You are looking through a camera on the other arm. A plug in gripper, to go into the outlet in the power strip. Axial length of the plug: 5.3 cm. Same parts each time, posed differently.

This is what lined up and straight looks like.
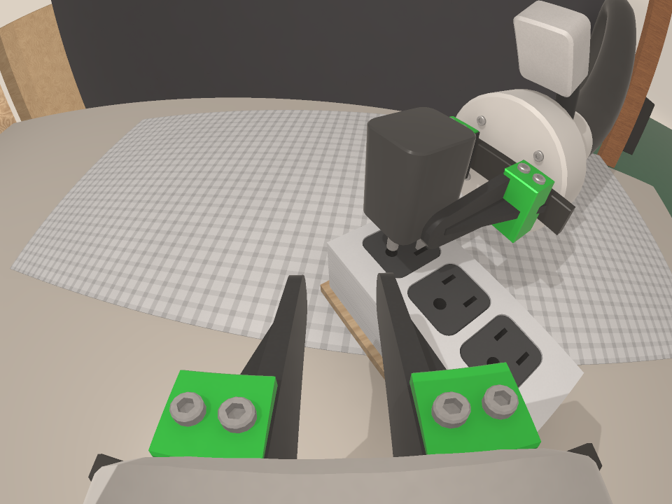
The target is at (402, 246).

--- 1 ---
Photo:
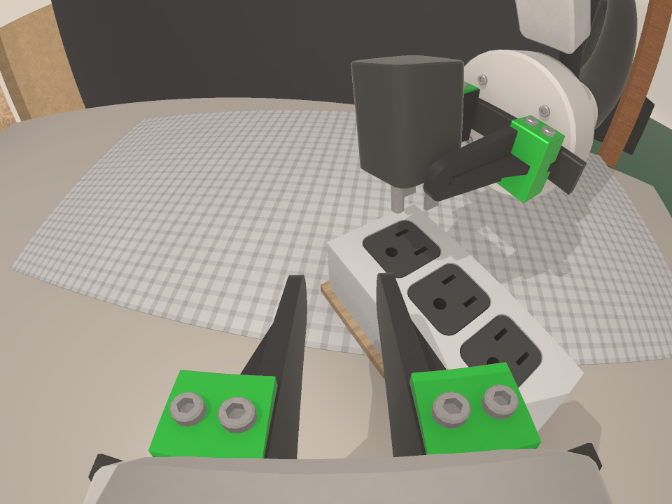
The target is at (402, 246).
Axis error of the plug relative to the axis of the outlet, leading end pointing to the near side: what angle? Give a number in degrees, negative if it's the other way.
8
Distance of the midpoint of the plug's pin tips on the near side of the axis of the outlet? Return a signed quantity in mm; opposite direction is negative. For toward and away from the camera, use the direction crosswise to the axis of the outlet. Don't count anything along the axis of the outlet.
0.2
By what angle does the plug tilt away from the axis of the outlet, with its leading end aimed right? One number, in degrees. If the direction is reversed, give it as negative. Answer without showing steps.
8
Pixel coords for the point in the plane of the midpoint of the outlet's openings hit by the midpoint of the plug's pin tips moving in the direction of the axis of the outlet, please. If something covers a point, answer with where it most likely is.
(401, 246)
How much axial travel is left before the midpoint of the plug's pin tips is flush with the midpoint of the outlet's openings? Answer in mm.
23.3 mm

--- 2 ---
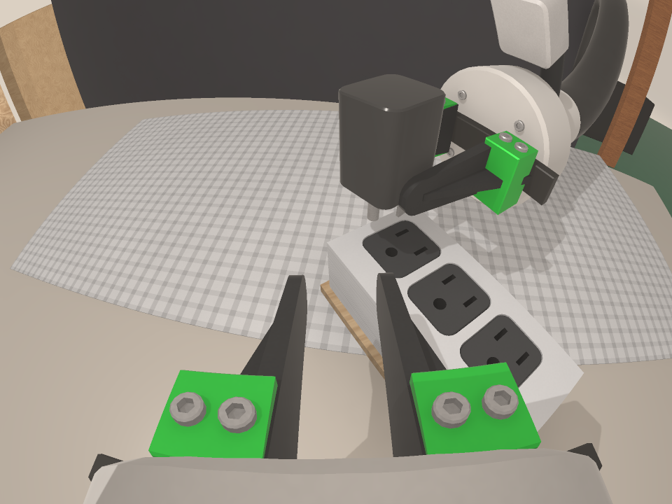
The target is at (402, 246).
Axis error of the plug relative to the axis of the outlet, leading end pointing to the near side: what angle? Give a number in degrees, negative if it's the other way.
0
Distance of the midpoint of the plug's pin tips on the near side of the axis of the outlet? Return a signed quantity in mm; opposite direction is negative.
-6.8
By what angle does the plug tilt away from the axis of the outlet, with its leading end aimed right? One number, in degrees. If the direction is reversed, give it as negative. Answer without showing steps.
0
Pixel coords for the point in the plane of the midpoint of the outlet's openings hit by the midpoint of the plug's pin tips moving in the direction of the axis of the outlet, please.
(380, 231)
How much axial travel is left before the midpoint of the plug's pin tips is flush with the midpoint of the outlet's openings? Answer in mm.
11.8 mm

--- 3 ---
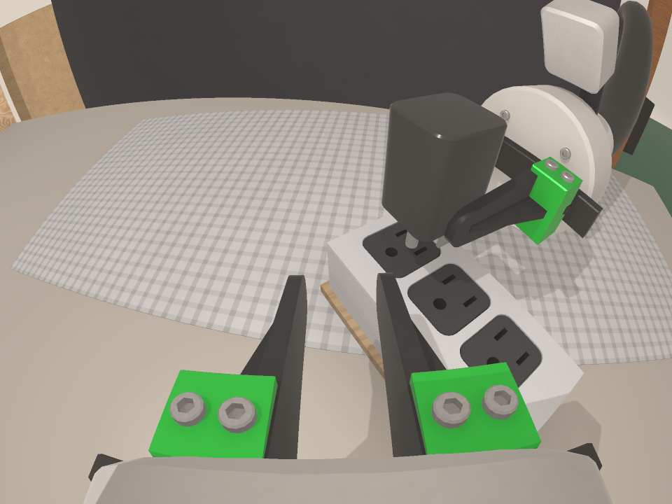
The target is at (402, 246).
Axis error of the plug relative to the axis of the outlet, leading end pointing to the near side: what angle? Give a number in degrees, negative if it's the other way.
0
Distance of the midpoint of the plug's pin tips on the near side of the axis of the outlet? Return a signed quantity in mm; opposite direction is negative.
4.6
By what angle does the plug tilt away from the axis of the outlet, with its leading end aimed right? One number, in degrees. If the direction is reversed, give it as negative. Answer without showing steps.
0
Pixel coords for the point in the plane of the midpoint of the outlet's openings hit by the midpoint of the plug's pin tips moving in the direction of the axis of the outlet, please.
(417, 258)
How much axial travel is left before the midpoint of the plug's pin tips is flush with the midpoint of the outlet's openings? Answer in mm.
11.8 mm

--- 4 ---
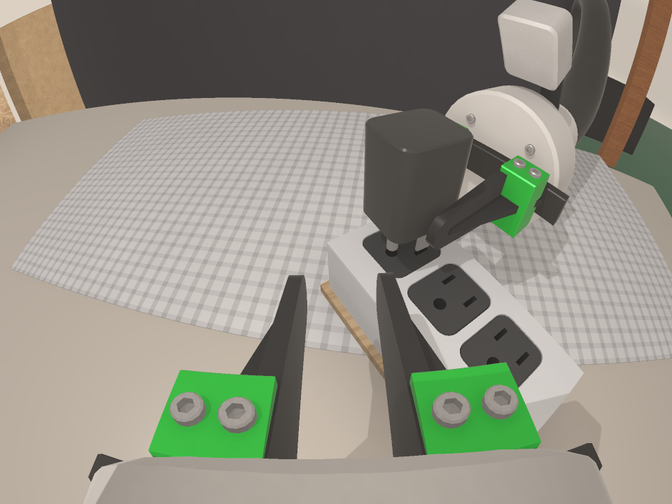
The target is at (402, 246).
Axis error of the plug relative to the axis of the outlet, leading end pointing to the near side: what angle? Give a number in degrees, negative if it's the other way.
1
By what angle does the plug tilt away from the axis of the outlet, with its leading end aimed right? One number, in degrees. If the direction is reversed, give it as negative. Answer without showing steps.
1
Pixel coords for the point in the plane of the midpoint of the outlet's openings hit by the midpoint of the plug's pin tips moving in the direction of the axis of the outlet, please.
(402, 246)
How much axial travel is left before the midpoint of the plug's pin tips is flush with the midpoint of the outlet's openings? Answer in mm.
2.3 mm

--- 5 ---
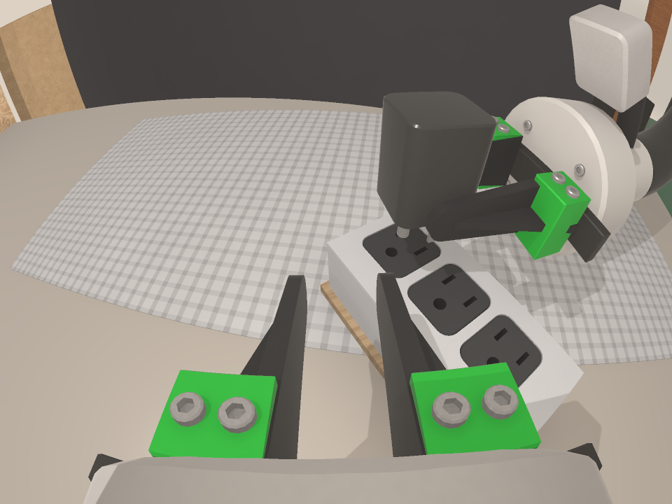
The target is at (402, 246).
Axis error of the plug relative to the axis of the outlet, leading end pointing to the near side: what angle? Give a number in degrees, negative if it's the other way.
0
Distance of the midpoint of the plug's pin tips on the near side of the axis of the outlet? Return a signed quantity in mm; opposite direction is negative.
1.0
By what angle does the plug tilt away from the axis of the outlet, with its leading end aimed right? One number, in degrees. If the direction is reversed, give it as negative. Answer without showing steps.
0
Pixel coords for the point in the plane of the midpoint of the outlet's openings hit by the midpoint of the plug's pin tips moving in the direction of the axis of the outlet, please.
(411, 250)
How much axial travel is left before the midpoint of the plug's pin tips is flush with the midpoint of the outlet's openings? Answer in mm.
11.2 mm

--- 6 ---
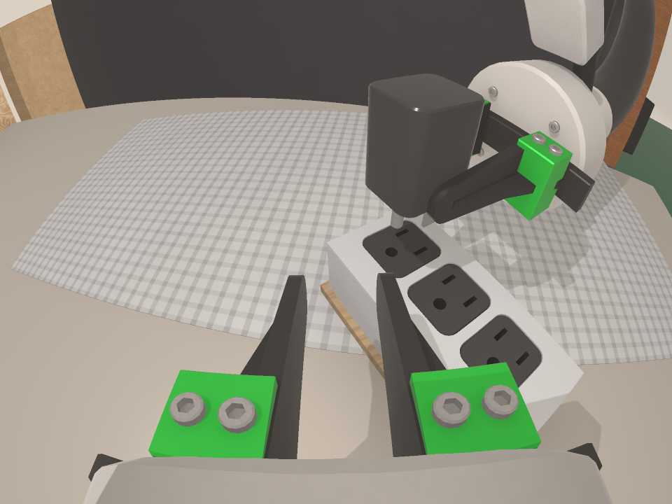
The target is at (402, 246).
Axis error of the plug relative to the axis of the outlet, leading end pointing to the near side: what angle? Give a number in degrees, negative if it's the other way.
0
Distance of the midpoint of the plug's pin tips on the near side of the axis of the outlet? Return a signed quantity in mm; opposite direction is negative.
-0.2
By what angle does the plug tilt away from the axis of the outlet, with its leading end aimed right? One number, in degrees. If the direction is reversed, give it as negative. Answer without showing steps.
0
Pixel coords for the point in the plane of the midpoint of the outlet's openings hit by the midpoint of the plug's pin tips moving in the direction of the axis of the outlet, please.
(402, 246)
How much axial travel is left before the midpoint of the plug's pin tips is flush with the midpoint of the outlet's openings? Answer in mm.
15.8 mm

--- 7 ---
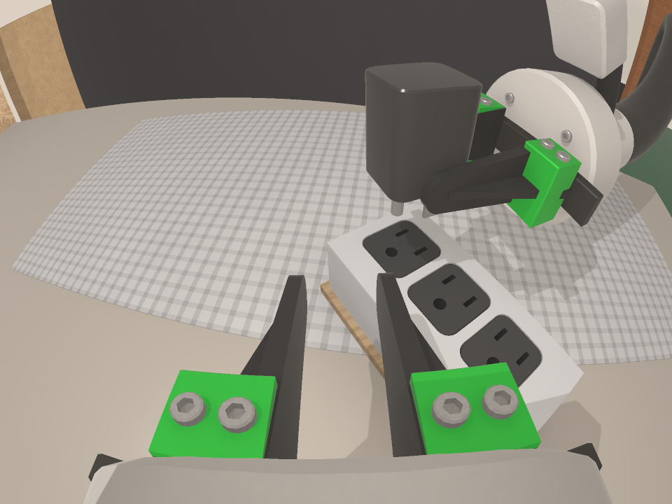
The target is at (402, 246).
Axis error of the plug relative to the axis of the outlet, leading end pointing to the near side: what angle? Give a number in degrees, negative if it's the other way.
0
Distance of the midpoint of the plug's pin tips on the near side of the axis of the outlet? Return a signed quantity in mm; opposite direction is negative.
-1.9
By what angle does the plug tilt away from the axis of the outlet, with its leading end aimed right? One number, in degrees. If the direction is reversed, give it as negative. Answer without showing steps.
2
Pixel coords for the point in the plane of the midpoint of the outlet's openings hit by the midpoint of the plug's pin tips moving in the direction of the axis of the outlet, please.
(403, 243)
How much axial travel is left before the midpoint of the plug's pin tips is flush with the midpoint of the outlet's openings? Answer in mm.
19.7 mm
